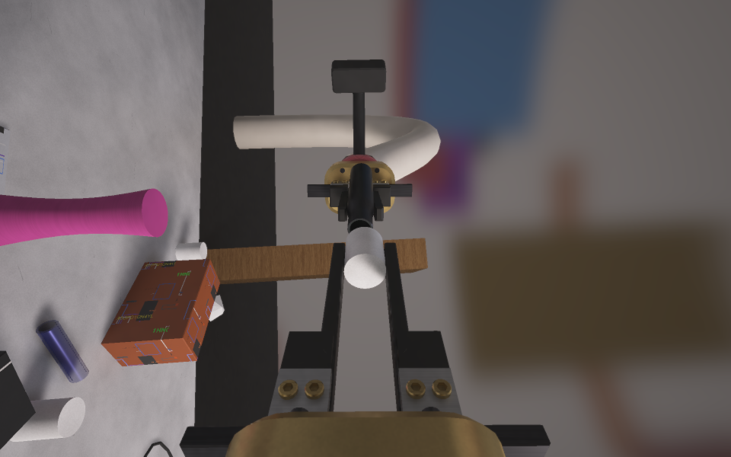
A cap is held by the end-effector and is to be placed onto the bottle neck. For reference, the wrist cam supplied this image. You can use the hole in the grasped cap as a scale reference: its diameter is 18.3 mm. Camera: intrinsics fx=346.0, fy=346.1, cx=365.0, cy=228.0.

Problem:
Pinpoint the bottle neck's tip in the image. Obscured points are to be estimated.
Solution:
(360, 229)

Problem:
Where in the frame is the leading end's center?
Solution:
(364, 243)

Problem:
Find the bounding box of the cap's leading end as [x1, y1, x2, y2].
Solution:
[345, 226, 382, 258]

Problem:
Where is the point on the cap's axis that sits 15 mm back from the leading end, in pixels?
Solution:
(364, 257)

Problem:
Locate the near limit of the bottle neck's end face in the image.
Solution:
(360, 218)

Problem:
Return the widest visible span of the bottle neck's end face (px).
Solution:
26

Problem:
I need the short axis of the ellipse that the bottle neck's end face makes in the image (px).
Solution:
22

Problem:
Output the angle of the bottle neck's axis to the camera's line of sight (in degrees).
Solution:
30

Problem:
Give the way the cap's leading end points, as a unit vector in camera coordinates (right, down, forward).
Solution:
[-0.02, -0.47, 0.88]

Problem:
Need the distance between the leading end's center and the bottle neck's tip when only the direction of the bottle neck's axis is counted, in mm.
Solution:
27.0

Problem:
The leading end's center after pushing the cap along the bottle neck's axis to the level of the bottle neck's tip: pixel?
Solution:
(364, 220)

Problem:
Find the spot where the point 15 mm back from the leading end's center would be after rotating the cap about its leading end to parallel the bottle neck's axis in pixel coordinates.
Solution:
(364, 258)

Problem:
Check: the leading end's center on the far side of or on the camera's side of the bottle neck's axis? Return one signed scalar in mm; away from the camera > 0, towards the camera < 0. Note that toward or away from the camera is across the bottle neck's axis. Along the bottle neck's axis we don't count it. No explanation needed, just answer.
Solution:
-6.7

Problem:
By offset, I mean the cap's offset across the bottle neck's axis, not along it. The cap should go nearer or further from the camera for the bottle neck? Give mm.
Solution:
Further, 6.7 mm.

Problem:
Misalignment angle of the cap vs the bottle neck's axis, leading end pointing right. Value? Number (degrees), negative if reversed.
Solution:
-1
